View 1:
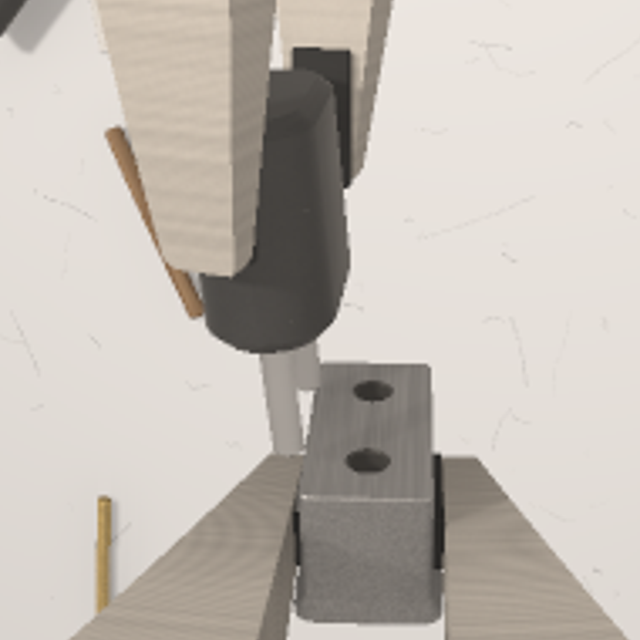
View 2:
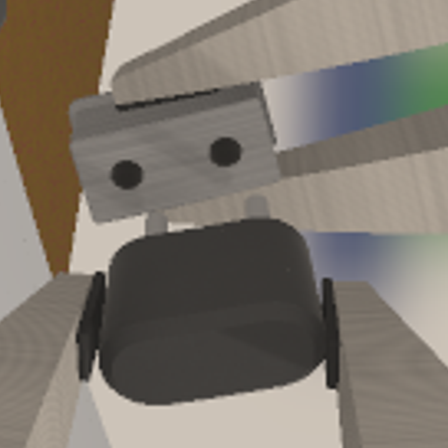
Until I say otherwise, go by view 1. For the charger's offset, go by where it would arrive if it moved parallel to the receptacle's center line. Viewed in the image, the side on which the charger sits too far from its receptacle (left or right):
Left

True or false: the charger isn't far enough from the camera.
True

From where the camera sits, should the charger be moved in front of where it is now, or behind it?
behind

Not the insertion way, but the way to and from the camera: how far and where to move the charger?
2 mm farther from the camera

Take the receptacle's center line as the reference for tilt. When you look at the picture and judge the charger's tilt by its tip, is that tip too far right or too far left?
The tip is too far right.

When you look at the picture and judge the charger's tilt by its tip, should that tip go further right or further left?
The tip should go further left.

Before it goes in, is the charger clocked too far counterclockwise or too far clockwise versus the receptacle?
clockwise

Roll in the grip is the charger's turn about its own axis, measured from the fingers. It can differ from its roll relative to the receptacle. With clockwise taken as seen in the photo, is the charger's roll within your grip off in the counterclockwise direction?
Yes

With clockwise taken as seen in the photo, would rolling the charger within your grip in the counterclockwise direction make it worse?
Yes

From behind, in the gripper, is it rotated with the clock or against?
against

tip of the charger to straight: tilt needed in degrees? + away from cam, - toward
+4°
